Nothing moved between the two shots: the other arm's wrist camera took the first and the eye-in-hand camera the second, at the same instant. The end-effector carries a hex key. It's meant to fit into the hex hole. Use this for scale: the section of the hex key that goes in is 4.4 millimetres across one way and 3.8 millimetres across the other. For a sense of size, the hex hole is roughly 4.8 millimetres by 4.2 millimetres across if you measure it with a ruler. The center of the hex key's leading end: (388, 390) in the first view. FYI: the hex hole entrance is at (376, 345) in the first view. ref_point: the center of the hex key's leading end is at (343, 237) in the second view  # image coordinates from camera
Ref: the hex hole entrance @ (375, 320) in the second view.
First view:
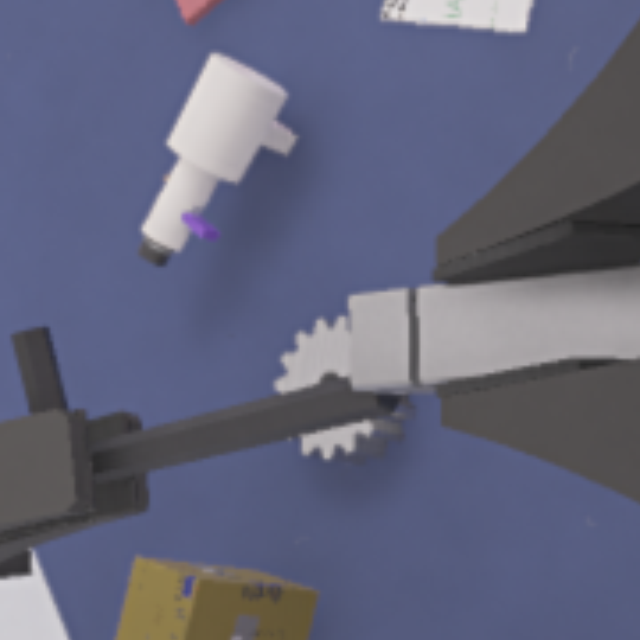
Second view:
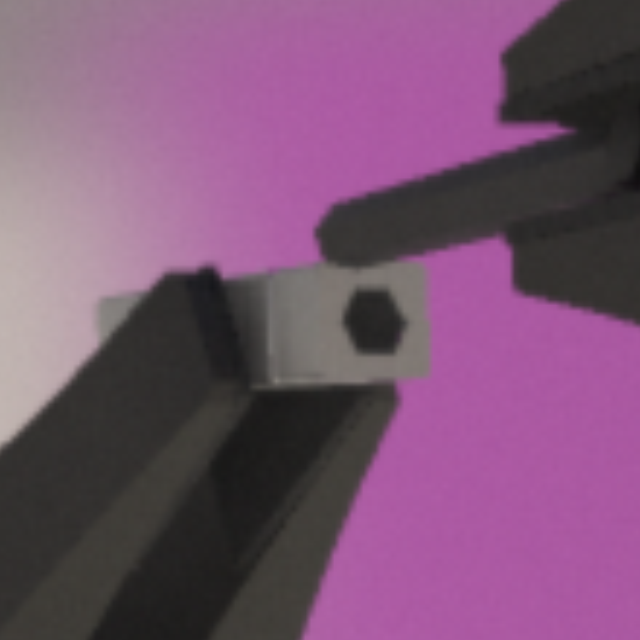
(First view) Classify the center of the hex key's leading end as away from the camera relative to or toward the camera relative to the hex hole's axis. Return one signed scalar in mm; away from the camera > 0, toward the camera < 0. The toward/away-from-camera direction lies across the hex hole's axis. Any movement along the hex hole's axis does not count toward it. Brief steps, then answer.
The first view: tip at (388, 390), hex hole at (376, 345)
The second view: tip at (343, 237), hex hole at (375, 320)
Let g be the gap along the axis, d the offset away from the first view's camera, and s the offset downward in the first view
s ≈ 4.1 mm
In the first view it looks -0.7 mm out along the axis: 0.8 g - 0.6 d + 0.01 s = -0.7
In the second view it looks -5.4 mm across the axis (down is positive): -0.98 d - 0.21 s = -5.4
Solving: g = 2.5 mm, d = 4.6 mm
Final answer: 4.6

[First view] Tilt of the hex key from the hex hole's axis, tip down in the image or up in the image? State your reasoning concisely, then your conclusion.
Tip at (388, 390)
30 mm back along its center line: (160, 447)
If it were straight, that would be at (156, 406)
The difference has a component of 40.5 px down in the image
At about 9.75 px/mm, that's 40.5 / 9.75 = 4.2 mm
Its tail end leans asin(4.2 / 30) = 8° that way, so its tip points up in the image
Final answer: Up
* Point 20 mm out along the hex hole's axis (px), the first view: (211, 360)
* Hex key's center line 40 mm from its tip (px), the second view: (617, 163)
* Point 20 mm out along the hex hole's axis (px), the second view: (538, 301)
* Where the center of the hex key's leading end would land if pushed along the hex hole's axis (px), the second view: (324, 240)
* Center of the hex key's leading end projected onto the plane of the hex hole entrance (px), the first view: (411, 389)
